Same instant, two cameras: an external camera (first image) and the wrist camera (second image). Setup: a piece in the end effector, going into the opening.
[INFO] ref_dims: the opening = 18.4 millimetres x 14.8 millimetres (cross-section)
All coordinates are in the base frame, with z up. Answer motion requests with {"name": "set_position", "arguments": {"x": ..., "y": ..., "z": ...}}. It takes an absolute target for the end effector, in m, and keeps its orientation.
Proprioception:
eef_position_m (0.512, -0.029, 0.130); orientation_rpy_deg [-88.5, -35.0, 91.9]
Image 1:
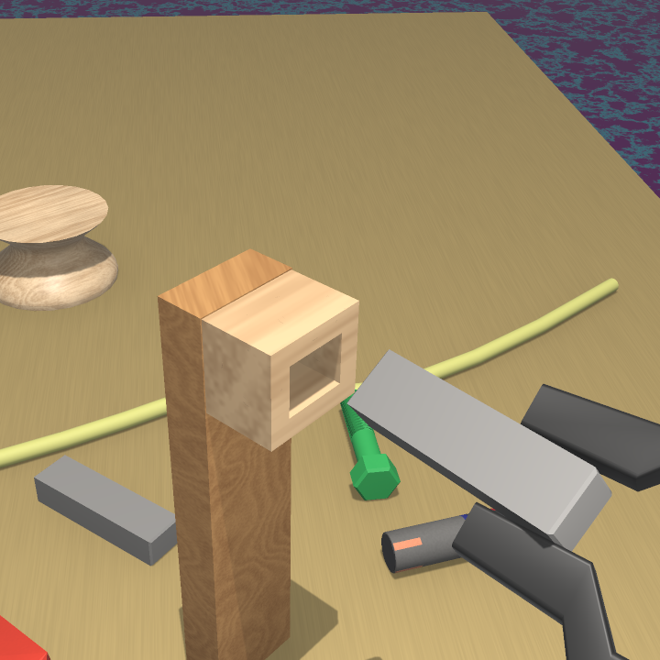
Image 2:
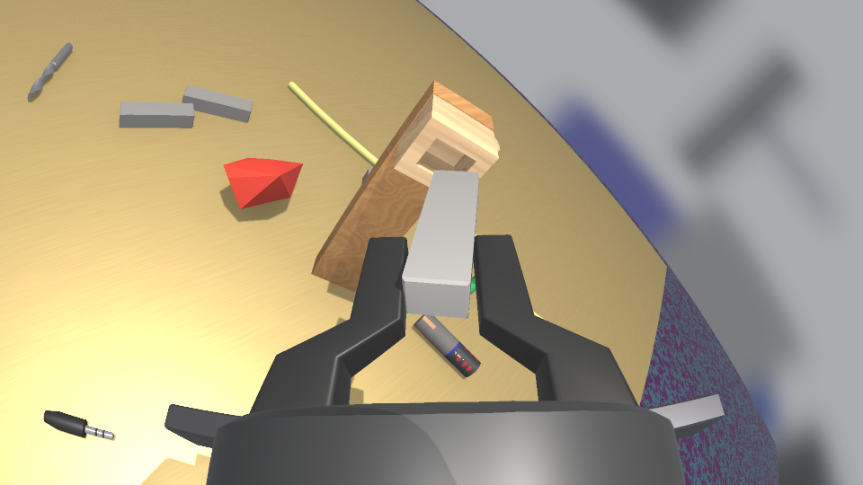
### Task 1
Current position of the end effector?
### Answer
(0.512, -0.029, 0.130)

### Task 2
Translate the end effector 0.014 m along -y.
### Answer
{"name": "set_position", "arguments": {"x": 0.512, "y": -0.043, "z": 0.130}}
